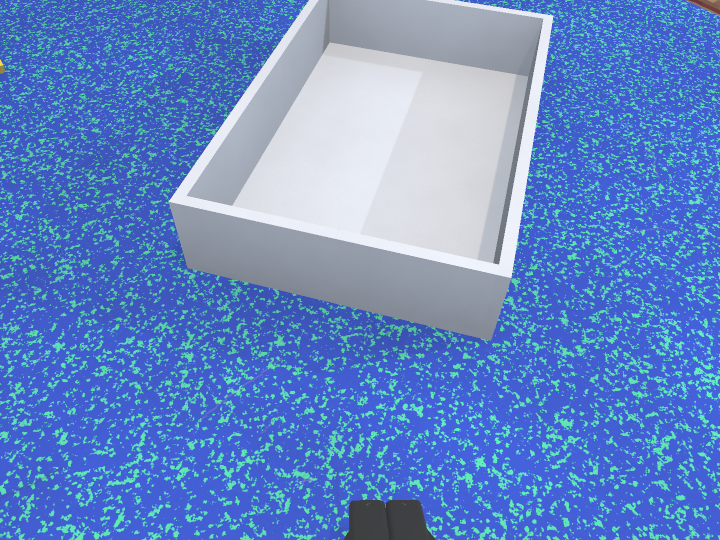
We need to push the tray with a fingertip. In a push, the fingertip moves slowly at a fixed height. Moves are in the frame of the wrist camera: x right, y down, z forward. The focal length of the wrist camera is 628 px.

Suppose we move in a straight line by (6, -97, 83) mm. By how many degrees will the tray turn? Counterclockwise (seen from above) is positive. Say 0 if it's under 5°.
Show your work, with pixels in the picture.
The push goes from (384, 517) to (391, 158).
In the picture, it goes mostly up.
The center of mass is at (390, 139). Projected to the push's height, it's at (392, 119).
The push's line passes through the center of mass.
Pushing up, through the center of mass, slides it with almost no turn.
Answer: 0
